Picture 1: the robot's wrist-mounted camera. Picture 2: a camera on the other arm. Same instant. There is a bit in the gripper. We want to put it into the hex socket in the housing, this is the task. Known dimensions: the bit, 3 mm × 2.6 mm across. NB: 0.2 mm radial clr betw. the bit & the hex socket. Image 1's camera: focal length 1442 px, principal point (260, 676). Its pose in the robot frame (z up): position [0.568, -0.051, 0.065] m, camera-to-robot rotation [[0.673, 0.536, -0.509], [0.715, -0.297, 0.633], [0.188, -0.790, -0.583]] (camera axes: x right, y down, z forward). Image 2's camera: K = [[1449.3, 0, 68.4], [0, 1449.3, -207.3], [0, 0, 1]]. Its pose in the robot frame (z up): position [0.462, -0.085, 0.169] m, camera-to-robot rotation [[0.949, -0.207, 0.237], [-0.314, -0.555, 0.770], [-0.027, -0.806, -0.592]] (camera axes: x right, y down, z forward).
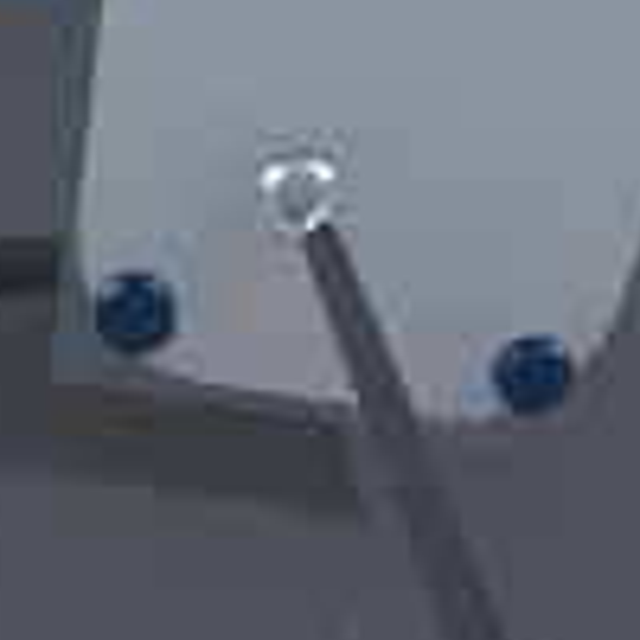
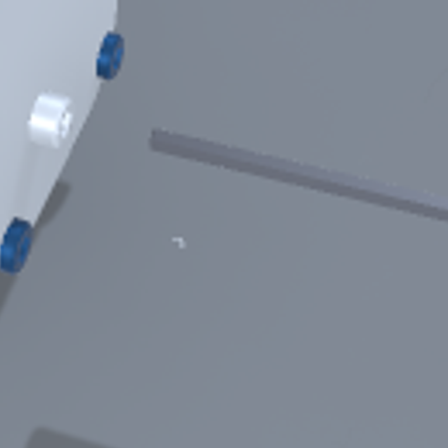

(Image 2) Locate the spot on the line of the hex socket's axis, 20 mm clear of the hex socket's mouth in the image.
(221, 168)

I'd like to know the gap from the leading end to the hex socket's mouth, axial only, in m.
0.0111

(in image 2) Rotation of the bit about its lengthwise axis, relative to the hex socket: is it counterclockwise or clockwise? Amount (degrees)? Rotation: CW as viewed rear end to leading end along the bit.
Unclear from this view: probably between 17.0° clockwise and 22.0° counterclockwise. A closer look or another angle would help.

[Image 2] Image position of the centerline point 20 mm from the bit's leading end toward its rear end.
(316, 178)

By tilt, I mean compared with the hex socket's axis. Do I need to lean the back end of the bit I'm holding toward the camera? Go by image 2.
Yes.

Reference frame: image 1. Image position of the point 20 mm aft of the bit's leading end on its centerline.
(372, 368)

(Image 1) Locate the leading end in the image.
(321, 241)

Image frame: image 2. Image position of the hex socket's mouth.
(65, 123)

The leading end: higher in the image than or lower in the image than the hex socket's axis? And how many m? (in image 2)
0.0011 m higher

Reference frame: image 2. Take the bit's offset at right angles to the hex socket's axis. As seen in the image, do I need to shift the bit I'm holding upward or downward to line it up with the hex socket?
downward

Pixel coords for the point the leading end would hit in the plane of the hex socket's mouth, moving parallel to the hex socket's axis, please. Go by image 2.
(66, 114)

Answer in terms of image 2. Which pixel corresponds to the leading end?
(152, 138)

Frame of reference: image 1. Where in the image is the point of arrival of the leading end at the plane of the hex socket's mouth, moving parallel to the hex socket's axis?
(308, 188)

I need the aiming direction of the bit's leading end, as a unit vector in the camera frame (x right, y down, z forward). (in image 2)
[-0.95, -0.17, 0.27]

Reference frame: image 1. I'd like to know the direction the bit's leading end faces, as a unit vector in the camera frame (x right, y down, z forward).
[-0.11, -0.61, 0.79]

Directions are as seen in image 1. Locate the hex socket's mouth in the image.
(299, 204)

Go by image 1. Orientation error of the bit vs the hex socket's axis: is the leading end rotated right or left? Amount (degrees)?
2.8° left
